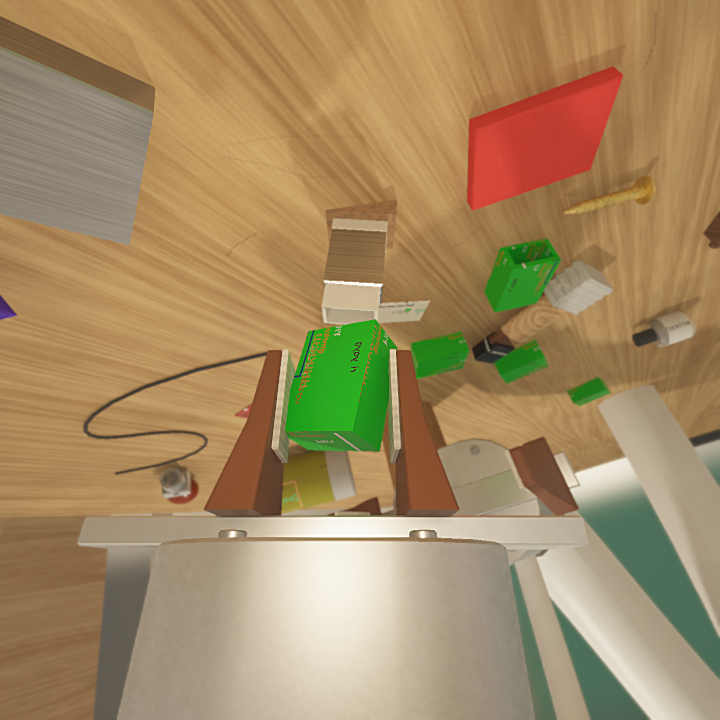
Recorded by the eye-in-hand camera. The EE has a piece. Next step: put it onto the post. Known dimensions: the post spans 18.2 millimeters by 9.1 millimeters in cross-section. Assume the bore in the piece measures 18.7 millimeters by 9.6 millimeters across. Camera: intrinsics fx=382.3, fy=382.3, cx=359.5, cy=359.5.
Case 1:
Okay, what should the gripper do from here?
Tilt the piece's tail end 6 degrees right, pivoting on its leading end. Turn it 29 degrees clockwise, as seen from its tail end. Move the piece 1.6 mm left and 5.3 mm to the far side. Then push it straight on.
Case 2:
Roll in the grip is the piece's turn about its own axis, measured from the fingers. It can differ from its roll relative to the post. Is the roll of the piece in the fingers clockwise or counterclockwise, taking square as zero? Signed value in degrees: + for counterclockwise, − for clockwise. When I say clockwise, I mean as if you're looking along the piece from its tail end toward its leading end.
29
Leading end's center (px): (352, 338)
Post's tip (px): (350, 316)
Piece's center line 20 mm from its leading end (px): (338, 397)
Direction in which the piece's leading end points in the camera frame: [0.19, -0.85, 0.49]
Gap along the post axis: 11.6 mm
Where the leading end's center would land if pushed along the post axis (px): (356, 307)
